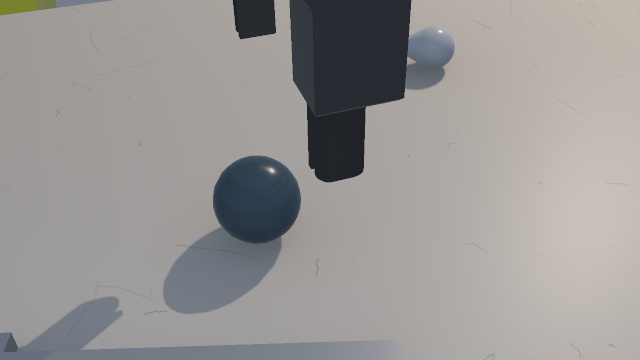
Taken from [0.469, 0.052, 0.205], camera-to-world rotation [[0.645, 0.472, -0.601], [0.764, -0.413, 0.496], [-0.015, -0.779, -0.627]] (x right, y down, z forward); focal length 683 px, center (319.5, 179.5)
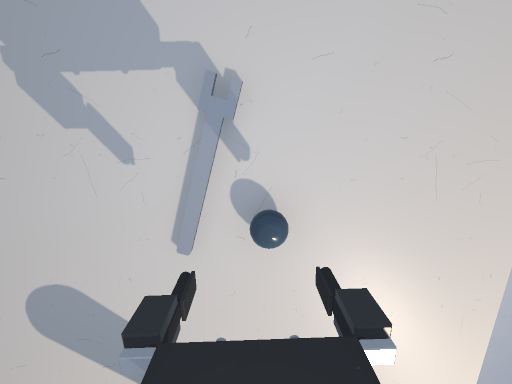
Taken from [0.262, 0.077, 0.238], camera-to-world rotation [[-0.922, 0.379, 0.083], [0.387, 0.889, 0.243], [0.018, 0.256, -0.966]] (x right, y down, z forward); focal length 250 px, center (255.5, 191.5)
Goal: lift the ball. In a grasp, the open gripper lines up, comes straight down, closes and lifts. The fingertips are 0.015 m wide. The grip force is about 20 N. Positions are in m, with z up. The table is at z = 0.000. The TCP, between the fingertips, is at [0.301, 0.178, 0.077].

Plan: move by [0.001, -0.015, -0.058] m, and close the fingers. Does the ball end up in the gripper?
Yes

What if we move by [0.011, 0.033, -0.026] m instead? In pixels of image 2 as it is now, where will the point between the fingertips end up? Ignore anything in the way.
[258, 294]

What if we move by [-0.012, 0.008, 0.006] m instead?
[275, 285]

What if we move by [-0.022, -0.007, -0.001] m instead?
[279, 257]

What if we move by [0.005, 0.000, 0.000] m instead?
[249, 279]

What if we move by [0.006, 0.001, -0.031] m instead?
[248, 259]

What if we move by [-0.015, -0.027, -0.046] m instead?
[258, 215]

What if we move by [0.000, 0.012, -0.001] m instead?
[262, 289]

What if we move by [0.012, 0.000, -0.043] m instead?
[242, 254]
